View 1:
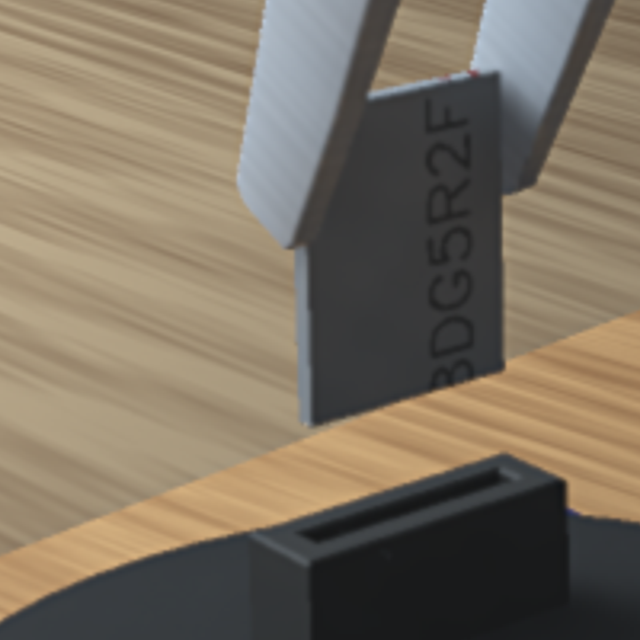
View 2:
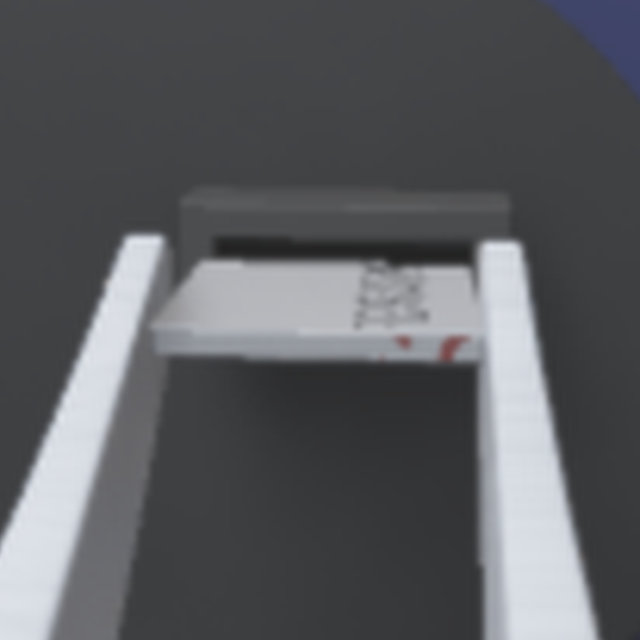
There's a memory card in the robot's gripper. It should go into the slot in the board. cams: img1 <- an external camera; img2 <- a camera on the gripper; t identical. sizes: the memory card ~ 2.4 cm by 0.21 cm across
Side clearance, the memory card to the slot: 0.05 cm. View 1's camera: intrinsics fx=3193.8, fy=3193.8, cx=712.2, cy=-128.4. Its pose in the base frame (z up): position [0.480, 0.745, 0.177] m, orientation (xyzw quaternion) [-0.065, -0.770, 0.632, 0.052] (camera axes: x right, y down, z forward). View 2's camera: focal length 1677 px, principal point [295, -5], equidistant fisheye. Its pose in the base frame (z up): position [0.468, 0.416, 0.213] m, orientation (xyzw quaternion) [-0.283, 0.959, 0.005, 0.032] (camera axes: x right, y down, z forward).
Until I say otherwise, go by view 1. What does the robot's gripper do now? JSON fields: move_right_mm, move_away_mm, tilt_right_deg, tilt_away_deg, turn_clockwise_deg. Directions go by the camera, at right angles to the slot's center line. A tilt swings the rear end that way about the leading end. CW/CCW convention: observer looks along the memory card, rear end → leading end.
{"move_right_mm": 0.5, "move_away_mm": 0.1, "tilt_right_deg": 0, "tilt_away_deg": 0, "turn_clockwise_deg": 0}
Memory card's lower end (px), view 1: [404, 397]
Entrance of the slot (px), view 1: [411, 504]
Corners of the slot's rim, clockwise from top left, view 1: [300, 532], [499, 468], [517, 477], [318, 541]
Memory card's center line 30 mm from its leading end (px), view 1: [397, 108]
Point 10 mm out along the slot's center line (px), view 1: [409, 410]
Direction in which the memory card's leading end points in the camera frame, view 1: [0.00, 0.98, 0.19]
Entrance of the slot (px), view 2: [344, 259]
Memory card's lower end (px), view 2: [334, 275]
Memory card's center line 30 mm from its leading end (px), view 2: [317, 340]
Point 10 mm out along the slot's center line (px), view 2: [340, 275]
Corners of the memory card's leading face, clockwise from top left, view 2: [202, 261], [468, 266], [467, 289], [202, 283]
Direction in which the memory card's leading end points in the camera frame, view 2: [0.06, 0.01, 1.00]
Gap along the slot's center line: 11.5 mm
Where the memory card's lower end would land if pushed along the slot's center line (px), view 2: [339, 257]
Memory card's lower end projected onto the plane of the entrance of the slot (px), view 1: [406, 504]
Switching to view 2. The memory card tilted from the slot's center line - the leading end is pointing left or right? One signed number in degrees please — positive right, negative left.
0
